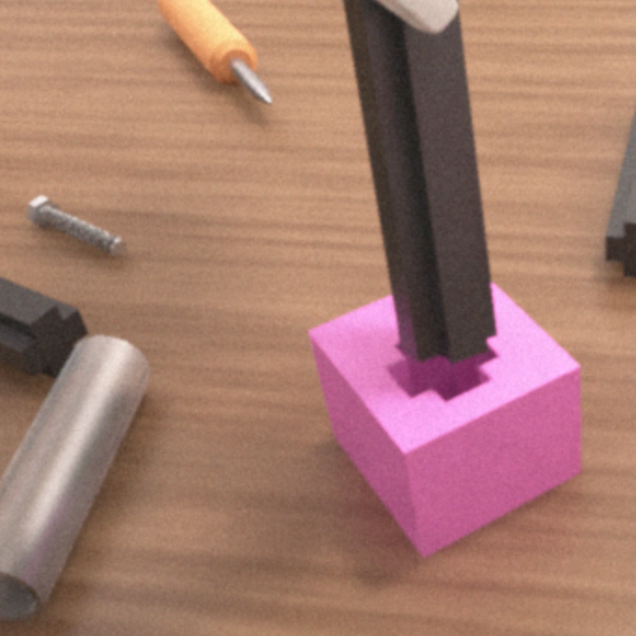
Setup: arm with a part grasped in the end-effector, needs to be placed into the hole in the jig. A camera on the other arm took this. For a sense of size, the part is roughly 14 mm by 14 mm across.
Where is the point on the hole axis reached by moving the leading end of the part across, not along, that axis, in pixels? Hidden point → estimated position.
(440, 346)

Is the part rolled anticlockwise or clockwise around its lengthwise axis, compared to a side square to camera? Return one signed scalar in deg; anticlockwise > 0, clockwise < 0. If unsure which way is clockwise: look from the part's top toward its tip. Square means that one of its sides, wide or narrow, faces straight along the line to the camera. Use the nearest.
24

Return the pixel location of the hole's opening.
(442, 361)

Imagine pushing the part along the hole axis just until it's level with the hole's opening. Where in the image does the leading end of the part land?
(451, 357)

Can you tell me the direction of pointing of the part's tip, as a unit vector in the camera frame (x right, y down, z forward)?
[0.09, 0.89, 0.45]

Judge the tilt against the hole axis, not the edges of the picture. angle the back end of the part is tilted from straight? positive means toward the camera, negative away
-16°

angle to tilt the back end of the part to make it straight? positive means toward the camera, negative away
+16°

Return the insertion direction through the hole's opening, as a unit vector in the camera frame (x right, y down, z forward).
[0.04, 0.73, 0.68]

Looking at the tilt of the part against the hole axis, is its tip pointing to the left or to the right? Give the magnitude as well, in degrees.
right, 1°

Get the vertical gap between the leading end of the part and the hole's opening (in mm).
3 mm

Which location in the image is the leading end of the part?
(449, 342)

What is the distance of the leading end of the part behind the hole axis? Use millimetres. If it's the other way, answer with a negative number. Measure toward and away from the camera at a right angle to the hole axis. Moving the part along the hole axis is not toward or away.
1

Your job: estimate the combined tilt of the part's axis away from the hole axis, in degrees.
16°
